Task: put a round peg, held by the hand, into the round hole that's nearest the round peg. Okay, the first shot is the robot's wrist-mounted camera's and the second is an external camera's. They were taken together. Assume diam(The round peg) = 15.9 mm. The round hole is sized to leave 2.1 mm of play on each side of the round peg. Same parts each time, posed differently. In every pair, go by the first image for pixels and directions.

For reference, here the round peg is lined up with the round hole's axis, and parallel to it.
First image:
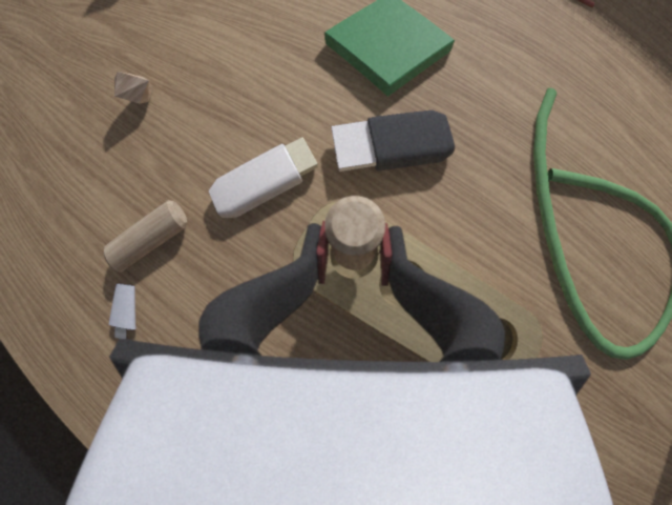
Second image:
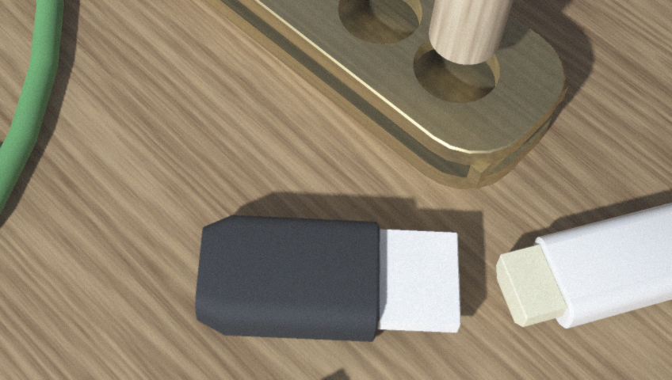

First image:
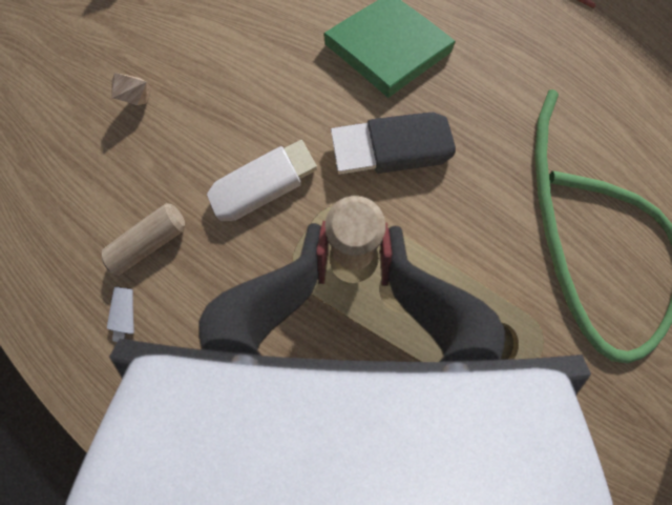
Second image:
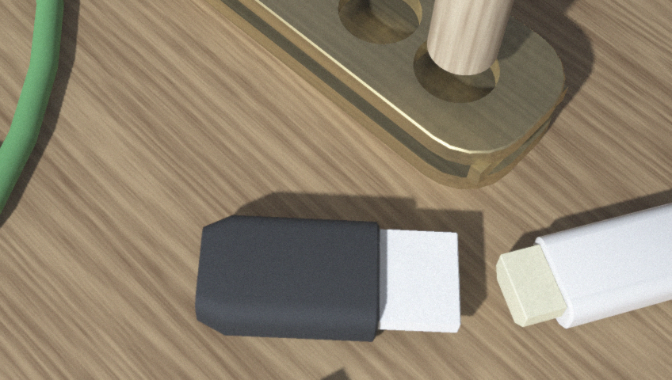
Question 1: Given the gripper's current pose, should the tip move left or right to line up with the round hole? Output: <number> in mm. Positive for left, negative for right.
-0.1

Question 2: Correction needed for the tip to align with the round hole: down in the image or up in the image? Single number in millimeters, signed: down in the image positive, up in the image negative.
1.9

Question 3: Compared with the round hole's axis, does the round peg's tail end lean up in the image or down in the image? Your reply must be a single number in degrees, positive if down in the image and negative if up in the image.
0

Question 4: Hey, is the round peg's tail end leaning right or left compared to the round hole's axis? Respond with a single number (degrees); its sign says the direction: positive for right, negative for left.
0

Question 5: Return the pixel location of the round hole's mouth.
(353, 257)

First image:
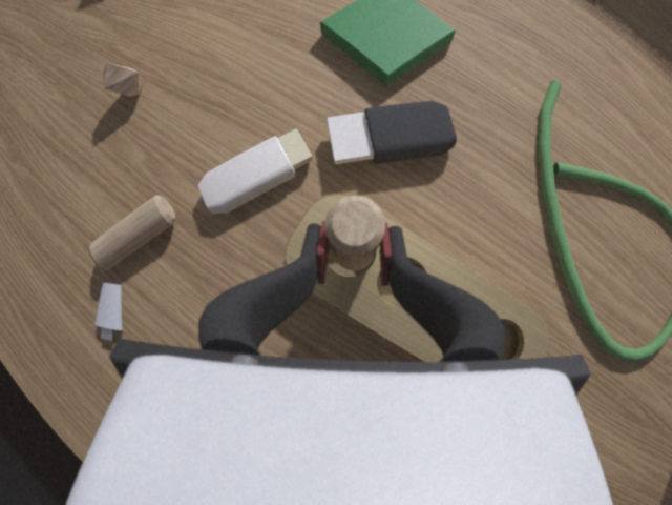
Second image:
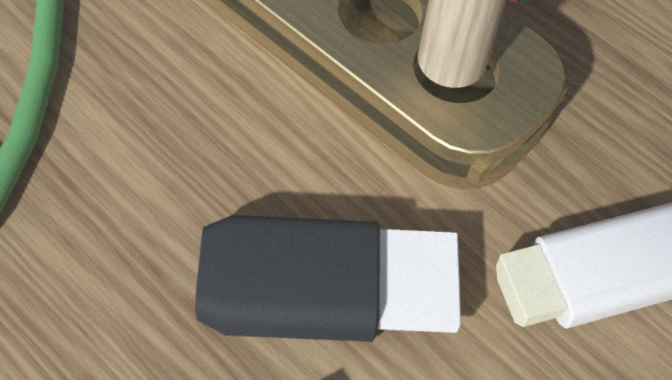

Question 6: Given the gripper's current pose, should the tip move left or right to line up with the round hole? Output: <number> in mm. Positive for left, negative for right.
1.4

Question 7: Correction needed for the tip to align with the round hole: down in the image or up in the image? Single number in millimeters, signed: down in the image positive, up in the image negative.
-0.1

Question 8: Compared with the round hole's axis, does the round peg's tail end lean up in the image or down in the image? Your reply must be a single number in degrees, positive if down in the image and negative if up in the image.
0

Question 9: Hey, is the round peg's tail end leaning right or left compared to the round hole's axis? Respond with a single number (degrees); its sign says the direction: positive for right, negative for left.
0

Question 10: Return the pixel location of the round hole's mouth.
(350, 250)
